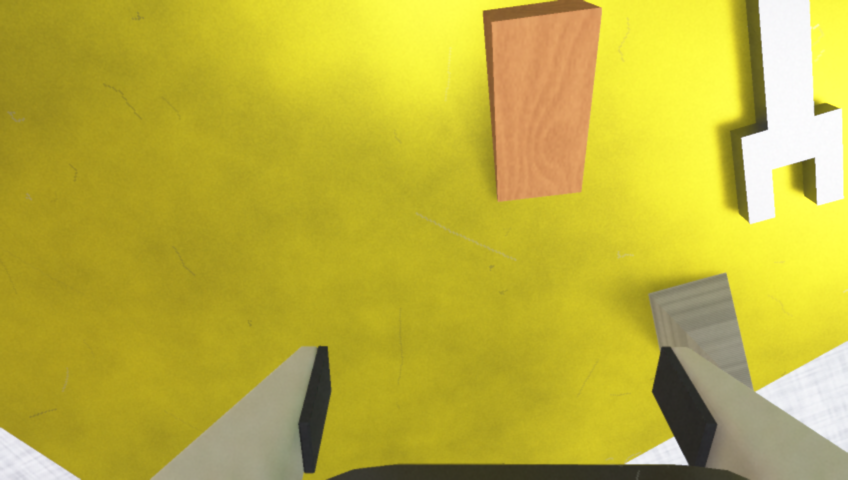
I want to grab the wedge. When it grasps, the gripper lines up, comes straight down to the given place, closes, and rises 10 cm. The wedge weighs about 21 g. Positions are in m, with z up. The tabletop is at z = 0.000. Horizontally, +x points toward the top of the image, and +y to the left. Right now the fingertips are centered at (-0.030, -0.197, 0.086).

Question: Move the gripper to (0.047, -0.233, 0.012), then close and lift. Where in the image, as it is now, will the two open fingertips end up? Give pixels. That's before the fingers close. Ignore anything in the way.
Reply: (461, 17) and (732, 17)

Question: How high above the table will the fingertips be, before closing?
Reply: 0.012 m

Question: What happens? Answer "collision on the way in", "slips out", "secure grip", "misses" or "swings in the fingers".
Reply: secure grip
